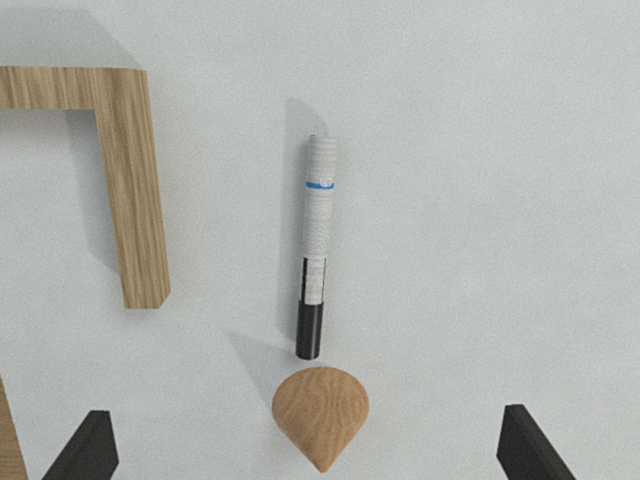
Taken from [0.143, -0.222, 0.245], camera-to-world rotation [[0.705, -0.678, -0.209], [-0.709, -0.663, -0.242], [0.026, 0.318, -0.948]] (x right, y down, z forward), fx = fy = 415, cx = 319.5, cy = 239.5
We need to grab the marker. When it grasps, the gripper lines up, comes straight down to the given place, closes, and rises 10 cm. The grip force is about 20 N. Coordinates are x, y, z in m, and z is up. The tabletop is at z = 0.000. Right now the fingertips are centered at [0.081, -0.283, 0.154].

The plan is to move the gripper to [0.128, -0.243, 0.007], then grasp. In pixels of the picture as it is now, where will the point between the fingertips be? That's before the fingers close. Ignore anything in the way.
[318, 148]

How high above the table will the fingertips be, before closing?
0.007 m

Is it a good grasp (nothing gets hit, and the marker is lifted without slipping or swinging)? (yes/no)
yes

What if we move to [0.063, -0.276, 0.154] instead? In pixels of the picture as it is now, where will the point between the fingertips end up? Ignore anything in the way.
[247, 456]
